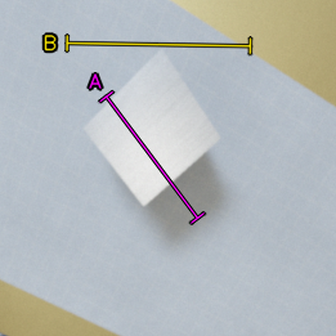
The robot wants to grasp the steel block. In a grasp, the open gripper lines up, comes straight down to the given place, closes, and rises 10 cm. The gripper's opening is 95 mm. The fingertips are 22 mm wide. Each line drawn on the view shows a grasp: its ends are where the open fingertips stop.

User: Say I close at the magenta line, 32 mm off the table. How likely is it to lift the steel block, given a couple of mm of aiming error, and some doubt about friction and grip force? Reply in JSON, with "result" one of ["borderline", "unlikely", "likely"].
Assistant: {"result": "likely"}
